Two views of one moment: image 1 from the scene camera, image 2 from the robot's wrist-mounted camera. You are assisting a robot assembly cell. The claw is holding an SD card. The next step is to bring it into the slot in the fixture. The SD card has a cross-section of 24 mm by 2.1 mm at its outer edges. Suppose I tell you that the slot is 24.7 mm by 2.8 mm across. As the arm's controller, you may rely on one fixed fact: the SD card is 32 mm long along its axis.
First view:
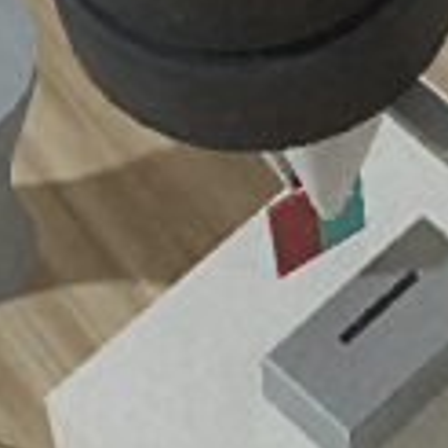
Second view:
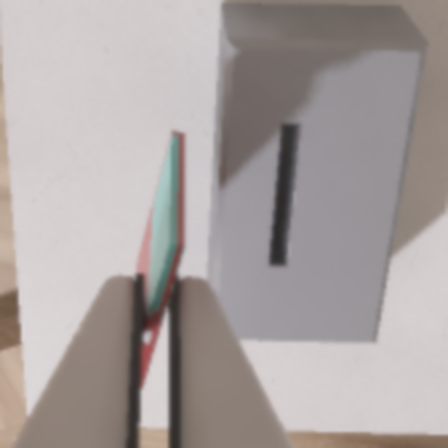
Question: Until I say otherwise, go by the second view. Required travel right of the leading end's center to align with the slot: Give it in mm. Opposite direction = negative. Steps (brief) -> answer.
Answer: Leading end at [160, 199], slot at [284, 198]
Gap along the axis ≈ 1.5 mm
Pushed straight in, it lands at [160, 194]
Its miss has a component of 123.2 px left
Scale that way ≈ 6.4 px/mm
Offset = 123.2 / 6.4 = 19.2 mm
Final answer: 19.2

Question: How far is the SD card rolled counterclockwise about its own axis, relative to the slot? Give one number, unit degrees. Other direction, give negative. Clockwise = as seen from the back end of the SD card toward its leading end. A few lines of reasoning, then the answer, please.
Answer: Across its leading end, its midline runs from [153, 197] to [166, 200]
Matched to the slot, that would run from [153, 199] to [166, 199]
So it's rolled about 12° clockwise
Final answer: -12

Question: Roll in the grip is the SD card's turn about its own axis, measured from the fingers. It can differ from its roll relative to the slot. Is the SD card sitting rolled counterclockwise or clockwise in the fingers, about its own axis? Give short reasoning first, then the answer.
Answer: Across its leading end, its midline runs from [153, 197] to [166, 200]
Square in the fingers, that would run from [153, 199] to [166, 199]
So it's rolled about 12° clockwise
Final answer: Clockwise

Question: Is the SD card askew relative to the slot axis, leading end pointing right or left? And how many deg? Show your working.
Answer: Leading end at [160, 199]
30 mm back along its center line: [155, 312]
If it were straight, that would be at [157, 301]
The difference has a component of 3.6 px left
At about 7.68 px/mm, that's 3.6 / 7.68 = 0.5 mm
Its back end leans asin(0.5 / 30) = 1° that way, so its leading end points right
Final answer: 1° right

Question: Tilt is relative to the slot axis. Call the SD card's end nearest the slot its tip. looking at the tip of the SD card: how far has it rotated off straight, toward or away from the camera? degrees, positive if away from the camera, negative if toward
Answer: -3°
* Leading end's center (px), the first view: [320, 250]
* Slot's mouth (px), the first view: [379, 306]
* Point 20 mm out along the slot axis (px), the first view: [380, 264]
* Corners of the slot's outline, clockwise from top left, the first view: [337, 337], [412, 269], [421, 276], [346, 345]
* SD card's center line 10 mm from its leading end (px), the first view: [317, 230]
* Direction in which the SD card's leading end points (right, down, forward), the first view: [0.05, 0.48, 0.88]
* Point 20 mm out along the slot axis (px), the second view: [298, 261]
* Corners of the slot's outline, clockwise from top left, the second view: [282, 123], [301, 124], [286, 266], [268, 265]
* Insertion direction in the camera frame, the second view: [0.03, -0.53, 0.85]
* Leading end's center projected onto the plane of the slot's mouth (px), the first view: [320, 253]

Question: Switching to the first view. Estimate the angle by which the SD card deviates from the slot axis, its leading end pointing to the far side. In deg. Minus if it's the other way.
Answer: 2
